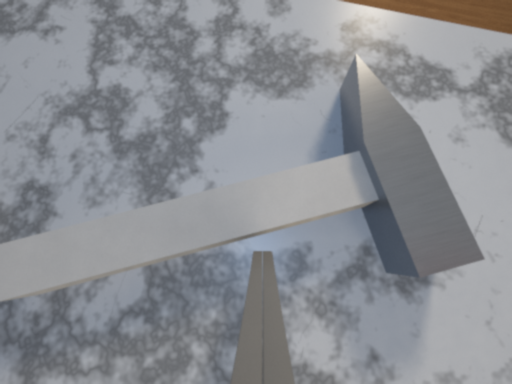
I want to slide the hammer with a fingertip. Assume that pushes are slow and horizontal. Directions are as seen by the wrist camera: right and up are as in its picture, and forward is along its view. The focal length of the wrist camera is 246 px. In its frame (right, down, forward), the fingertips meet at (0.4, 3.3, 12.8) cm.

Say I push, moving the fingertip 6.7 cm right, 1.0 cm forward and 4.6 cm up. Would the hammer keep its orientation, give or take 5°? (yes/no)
no
